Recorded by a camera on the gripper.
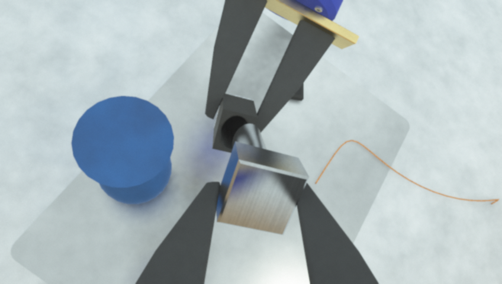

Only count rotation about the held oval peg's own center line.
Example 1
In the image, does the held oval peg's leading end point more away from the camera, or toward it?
Away
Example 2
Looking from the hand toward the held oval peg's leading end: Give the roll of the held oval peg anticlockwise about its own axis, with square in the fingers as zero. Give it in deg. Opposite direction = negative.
-19
